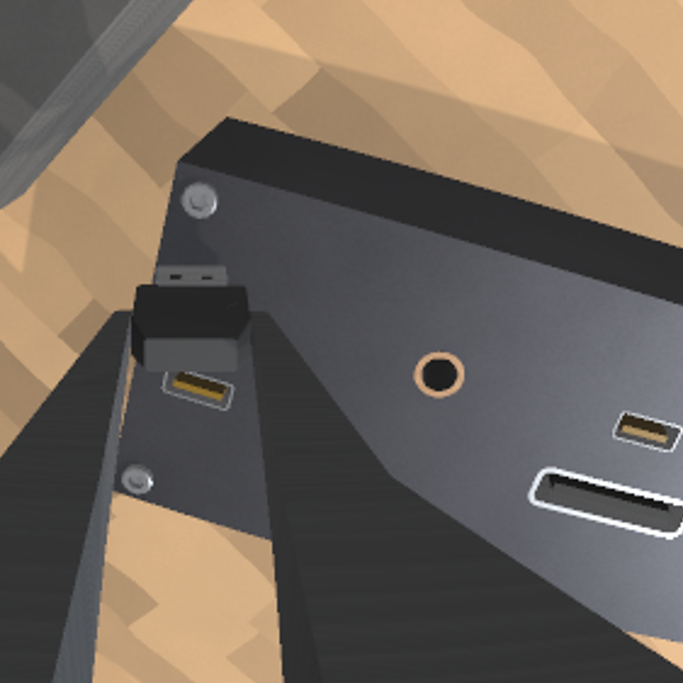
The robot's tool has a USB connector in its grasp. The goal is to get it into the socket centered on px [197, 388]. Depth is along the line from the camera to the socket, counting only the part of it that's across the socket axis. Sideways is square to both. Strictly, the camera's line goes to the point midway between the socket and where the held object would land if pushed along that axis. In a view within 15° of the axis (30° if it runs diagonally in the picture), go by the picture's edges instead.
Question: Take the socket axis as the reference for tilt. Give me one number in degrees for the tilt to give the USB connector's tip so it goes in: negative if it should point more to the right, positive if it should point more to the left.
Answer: -12°
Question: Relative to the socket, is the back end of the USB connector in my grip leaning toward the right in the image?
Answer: Yes
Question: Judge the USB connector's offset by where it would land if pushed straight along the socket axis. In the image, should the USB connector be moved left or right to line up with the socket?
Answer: Right
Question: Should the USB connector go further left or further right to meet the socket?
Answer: right
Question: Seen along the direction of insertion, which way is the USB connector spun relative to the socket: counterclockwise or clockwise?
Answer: It's spun counterclockwise.
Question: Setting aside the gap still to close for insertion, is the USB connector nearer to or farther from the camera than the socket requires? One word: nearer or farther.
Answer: nearer
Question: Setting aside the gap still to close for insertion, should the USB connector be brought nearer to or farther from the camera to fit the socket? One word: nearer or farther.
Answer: farther
